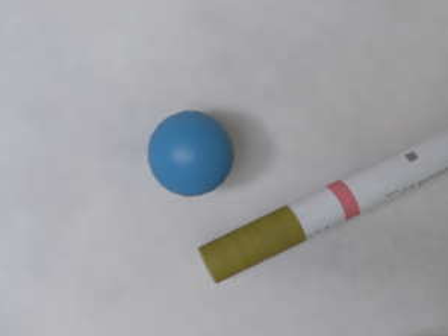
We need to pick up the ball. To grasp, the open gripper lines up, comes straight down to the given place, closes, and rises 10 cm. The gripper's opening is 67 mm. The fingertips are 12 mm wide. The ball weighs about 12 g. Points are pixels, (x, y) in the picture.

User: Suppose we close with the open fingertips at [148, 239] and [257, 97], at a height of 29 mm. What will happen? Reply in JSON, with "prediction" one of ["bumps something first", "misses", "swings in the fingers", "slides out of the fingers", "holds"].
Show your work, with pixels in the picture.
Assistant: Way in: clear.
The fingers overlap it by 4 mm from their tips.
They meet a corner or a slope.
That's too steep for friction to hold.
Answer: {"prediction": "slides out of the fingers"}
